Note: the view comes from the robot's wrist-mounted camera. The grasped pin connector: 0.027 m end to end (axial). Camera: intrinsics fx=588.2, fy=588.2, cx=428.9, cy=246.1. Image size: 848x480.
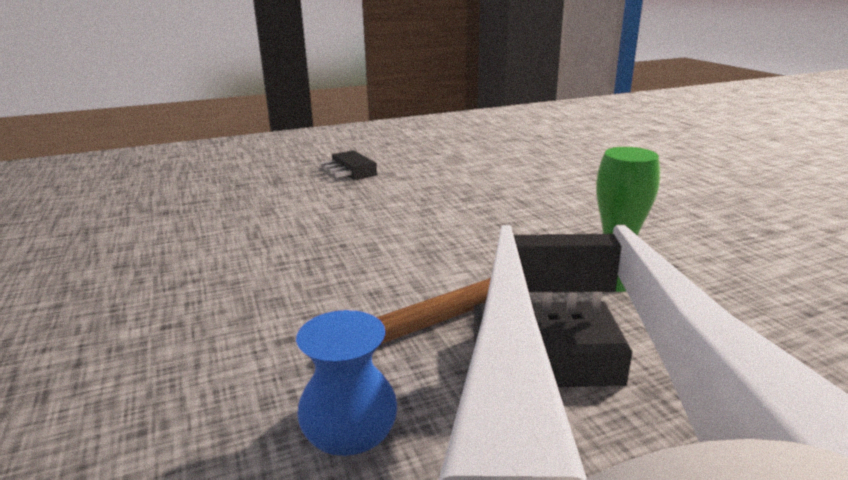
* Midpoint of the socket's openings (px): (541, 316)
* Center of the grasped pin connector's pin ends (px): (558, 312)
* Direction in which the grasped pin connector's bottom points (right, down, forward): [0.03, 0.90, 0.44]
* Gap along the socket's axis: 3.0 mm
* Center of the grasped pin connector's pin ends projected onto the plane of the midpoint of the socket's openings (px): (557, 320)

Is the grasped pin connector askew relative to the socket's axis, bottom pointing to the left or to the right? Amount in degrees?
Right, 1 degree

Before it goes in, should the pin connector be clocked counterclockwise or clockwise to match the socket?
counterclockwise

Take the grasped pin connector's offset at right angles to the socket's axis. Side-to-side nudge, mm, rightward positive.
-5.5 mm

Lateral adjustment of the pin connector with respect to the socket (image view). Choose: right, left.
Left

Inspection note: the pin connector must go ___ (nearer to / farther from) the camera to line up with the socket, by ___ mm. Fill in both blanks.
Farther from, 1.0 mm

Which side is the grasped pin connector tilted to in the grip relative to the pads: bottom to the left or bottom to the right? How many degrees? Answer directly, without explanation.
Right, 1 degree
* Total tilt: 1 degree
